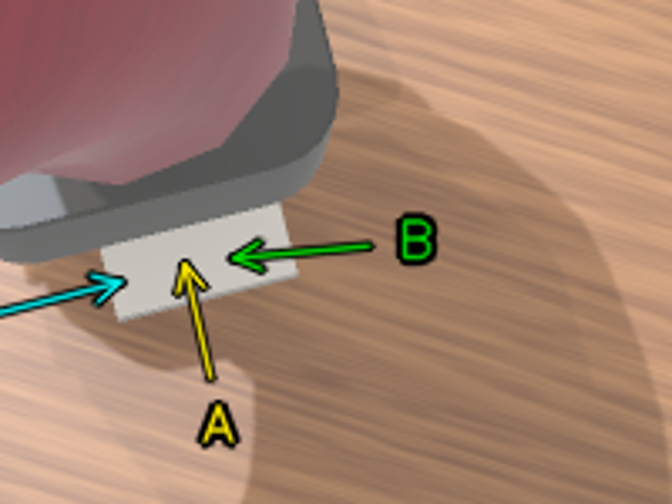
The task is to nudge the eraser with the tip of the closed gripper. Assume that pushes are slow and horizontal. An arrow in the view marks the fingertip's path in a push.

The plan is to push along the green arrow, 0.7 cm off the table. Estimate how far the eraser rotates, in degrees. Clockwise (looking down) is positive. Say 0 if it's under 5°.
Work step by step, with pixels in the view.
The push goes from (369, 246) to (233, 258).
In the view, it goes mostly left.
The center of mass is at (198, 262).
The push's line passes through the center of mass.
Pushing left, through the center of mass, slides it with almost no turn.
Answer: 0
